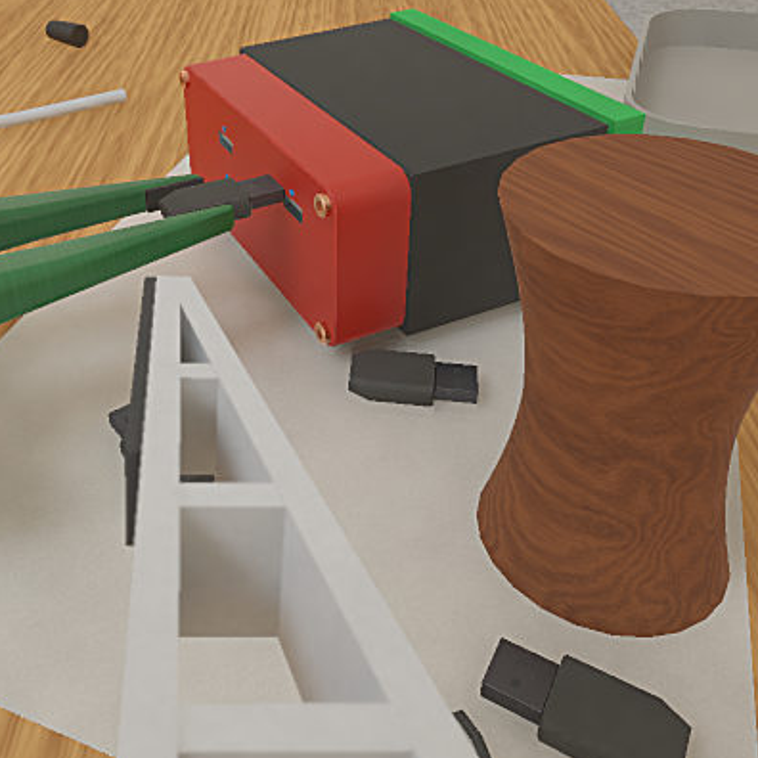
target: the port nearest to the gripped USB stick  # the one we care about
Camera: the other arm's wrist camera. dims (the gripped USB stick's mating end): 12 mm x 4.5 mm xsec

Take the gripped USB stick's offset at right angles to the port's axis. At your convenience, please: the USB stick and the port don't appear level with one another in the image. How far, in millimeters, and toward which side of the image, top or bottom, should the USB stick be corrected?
Toward the bottom, 7.2 mm
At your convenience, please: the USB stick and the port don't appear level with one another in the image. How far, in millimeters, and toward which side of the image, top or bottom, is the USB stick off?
Toward the top, 7.2 mm
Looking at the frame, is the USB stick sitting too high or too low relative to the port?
Too high
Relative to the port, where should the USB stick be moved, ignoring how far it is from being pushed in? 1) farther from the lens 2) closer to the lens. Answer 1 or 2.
2
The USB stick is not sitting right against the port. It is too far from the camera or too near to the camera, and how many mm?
Too far from the camera, by 4.1 mm.
